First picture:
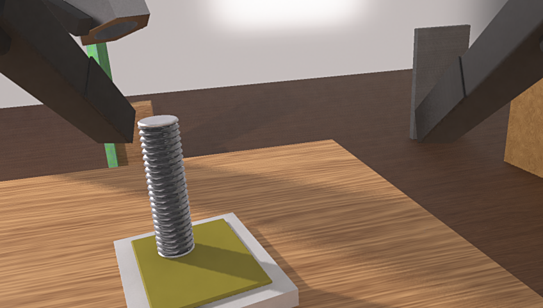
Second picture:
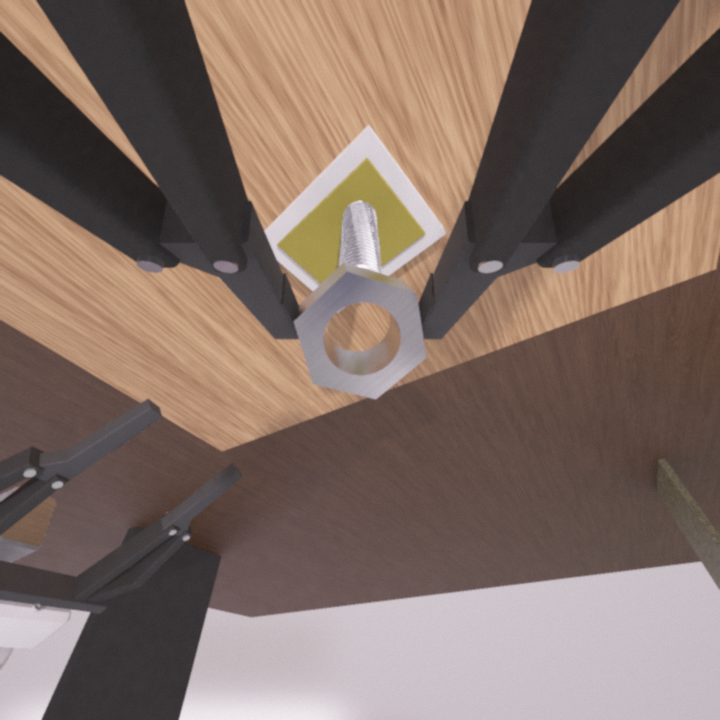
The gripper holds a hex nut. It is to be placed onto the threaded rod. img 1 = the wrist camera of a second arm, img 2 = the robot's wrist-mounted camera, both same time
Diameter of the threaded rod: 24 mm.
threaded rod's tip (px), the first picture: (157, 119)
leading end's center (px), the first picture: (116, 30)
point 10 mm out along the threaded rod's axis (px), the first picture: (155, 102)
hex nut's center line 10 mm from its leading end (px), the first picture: (108, 13)
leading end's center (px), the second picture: (357, 321)
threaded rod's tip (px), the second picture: (360, 285)
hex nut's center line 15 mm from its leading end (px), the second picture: (361, 334)
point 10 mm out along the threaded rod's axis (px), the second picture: (360, 296)
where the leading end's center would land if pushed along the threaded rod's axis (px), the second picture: (357, 254)
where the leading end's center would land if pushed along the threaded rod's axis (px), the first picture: (130, 119)
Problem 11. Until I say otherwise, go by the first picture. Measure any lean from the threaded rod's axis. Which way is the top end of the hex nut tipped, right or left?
It's tipped left.
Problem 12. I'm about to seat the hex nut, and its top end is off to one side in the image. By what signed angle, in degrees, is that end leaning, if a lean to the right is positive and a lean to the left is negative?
-14.6°
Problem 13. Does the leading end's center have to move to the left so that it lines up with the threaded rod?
no
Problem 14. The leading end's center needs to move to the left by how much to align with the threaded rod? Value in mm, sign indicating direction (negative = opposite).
-15.2
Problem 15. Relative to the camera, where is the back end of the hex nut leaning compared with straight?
Away from the camera
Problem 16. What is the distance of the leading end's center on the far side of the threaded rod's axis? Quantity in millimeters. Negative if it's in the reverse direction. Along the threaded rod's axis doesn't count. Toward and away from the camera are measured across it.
8.9
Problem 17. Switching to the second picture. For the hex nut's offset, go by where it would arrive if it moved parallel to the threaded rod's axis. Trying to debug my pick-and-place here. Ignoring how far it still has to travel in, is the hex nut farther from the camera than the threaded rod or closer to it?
Closer
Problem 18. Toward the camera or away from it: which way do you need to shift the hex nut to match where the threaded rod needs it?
Away
